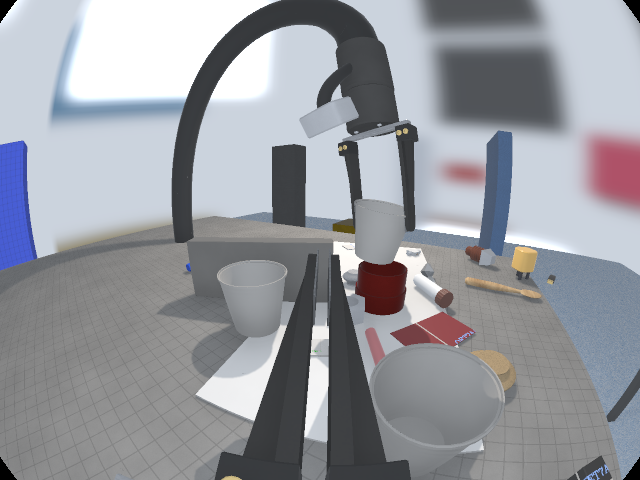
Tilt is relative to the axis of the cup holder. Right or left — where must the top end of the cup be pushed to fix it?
It must be pushed to the left.
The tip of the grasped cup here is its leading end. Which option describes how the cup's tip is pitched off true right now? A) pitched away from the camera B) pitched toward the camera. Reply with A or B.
A
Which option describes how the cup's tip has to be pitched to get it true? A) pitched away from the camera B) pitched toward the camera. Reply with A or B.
B
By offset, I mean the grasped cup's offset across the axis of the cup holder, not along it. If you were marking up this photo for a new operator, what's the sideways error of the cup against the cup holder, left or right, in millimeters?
Left, 12 mm
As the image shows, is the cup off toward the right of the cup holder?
No
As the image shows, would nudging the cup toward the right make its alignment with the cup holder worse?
No
